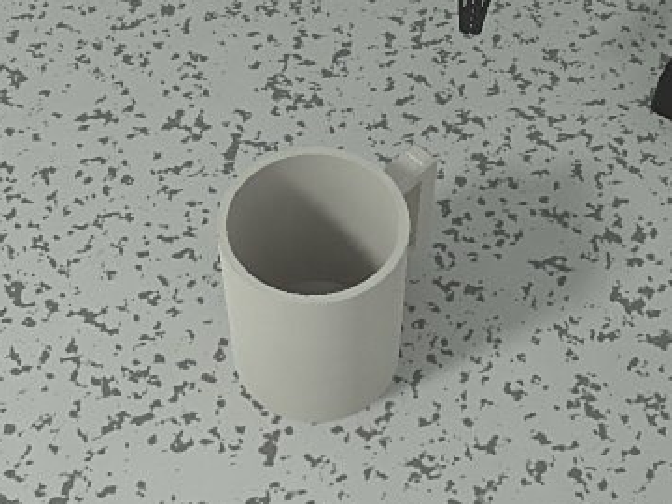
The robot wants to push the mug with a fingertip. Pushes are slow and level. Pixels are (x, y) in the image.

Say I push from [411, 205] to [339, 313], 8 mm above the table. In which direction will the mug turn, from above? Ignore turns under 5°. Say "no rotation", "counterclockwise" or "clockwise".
no rotation
